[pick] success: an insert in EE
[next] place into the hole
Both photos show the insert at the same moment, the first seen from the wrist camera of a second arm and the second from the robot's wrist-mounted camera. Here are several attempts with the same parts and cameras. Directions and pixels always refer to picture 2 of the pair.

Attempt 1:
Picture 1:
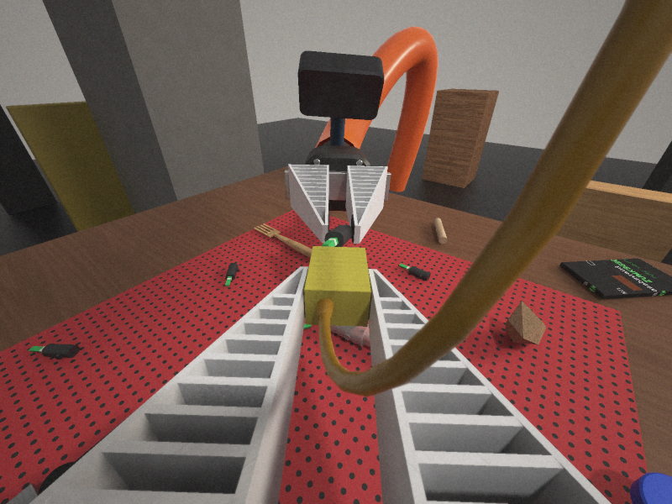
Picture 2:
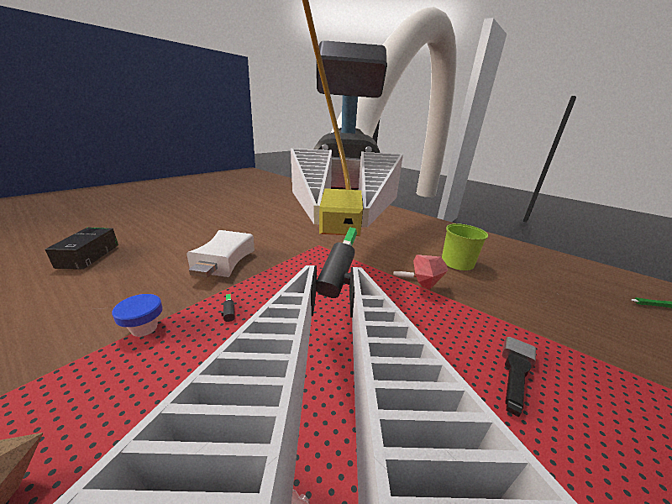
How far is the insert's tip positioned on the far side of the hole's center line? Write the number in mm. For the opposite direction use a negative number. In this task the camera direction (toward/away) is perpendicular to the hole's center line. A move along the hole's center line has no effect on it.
0
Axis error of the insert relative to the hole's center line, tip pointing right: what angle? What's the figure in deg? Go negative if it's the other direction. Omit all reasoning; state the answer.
+15
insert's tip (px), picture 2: (352, 229)
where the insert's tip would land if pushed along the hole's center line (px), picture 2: (352, 221)
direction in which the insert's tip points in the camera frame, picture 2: [0.30, -0.67, 0.68]

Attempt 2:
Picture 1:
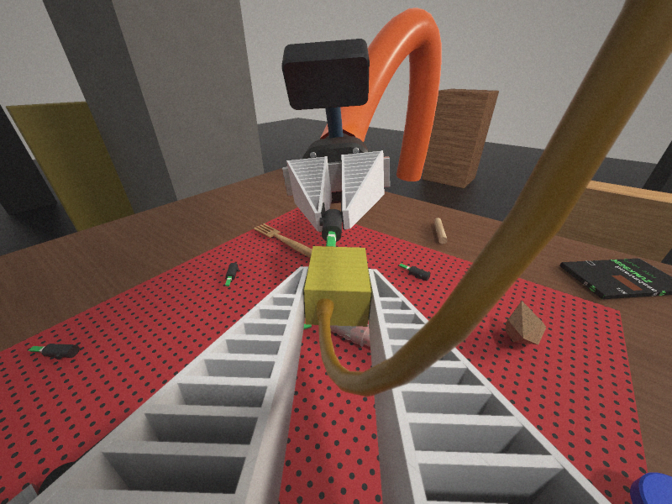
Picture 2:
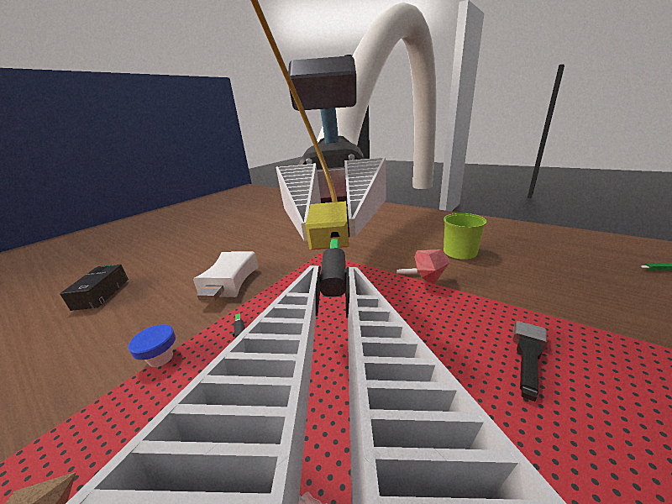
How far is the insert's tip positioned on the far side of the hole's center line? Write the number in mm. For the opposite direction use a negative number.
0
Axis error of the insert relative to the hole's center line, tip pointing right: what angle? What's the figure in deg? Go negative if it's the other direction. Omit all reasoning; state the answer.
0
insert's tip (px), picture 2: (334, 241)
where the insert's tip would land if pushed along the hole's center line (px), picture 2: (334, 234)
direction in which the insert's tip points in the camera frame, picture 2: [0.01, -0.50, 0.87]

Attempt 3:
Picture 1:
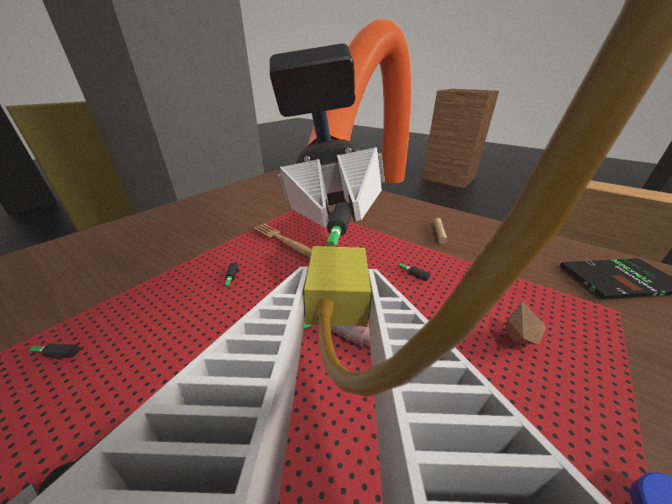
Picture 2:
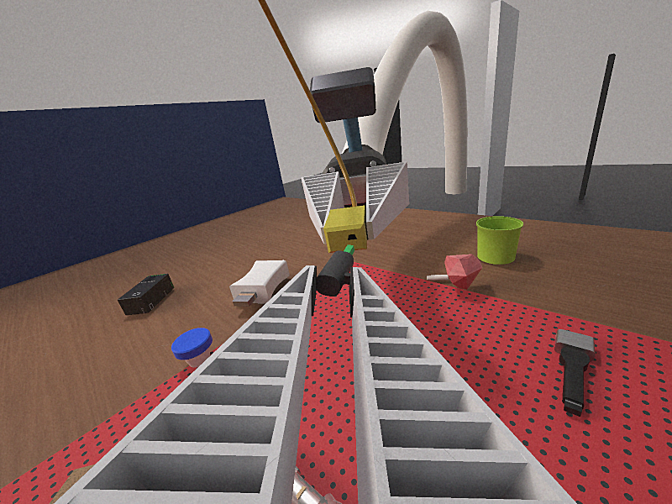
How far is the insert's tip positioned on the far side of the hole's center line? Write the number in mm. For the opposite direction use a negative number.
0
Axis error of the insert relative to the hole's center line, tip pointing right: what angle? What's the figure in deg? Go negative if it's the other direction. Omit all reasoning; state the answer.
+10
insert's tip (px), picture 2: (350, 247)
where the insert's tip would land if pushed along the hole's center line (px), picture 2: (352, 237)
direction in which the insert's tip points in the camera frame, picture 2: [0.27, -0.40, 0.87]
